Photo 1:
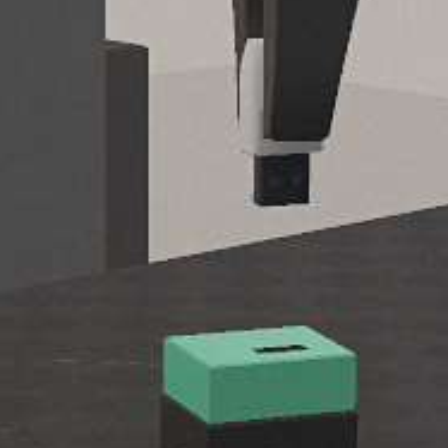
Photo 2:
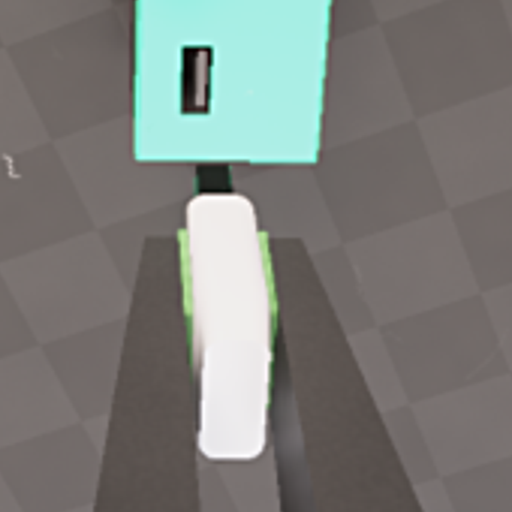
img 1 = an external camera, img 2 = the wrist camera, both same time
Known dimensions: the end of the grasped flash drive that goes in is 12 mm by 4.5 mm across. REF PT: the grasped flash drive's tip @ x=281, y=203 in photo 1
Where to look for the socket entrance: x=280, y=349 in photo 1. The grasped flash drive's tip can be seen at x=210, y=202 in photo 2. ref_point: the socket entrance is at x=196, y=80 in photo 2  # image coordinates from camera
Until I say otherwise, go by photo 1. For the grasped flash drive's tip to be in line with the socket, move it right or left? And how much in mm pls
0.3 mm right

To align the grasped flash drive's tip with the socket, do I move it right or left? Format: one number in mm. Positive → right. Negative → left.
+0.3

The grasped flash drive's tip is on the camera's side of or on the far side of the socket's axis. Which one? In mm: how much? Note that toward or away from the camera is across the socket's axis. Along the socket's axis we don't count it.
0.0 mm

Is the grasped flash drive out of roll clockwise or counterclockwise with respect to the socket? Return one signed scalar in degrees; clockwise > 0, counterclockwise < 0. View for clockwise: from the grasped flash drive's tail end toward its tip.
0.0
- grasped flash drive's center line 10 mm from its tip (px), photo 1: x=281, y=160
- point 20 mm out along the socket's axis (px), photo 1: x=281, y=263
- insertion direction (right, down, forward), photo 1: [-0.02, 0.97, 0.23]
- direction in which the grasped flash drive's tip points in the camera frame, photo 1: [-0.02, 0.97, 0.22]
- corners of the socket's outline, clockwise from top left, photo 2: x=180, y=44, x=214, y=44, x=210, y=115, x=178, y=115
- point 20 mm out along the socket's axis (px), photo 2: x=203, y=149
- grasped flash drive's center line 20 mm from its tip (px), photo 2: x=222, y=298
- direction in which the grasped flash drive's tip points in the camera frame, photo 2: [0.00, -0.39, 0.92]
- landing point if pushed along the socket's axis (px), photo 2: x=196, y=79
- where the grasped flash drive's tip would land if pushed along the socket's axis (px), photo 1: x=279, y=349

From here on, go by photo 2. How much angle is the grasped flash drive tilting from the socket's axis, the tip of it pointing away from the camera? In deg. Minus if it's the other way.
-0.1
